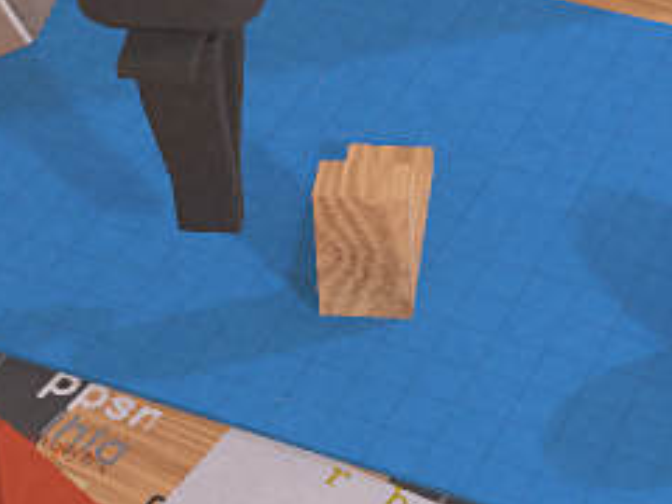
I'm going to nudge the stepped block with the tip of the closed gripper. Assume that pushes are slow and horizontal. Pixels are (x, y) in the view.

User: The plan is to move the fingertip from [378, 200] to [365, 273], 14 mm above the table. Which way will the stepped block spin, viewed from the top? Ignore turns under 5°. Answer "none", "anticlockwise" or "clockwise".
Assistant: none
